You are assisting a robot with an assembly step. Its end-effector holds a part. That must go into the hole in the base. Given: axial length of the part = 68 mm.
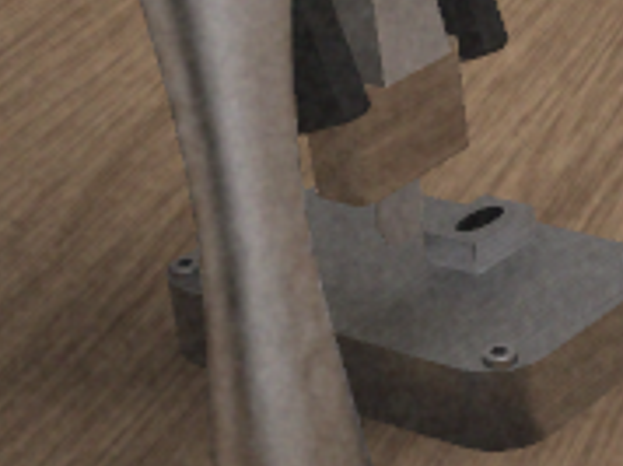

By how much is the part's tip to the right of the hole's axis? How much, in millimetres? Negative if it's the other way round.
-13.1
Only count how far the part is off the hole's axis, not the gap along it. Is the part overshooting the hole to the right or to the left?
left
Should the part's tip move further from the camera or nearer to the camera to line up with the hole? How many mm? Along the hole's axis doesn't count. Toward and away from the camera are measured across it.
Further, 31.4 mm
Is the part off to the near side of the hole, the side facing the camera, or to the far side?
near
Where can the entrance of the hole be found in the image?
[479, 218]
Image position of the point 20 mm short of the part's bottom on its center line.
[387, 118]
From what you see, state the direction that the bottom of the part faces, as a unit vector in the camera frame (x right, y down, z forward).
[0.04, 0.81, 0.59]
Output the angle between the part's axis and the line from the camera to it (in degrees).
65 degrees
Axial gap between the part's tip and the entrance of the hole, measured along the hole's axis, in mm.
11.8 mm
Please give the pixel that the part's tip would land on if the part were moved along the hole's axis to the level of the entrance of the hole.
[410, 303]
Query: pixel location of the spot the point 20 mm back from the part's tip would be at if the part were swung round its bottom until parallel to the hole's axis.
[389, 117]
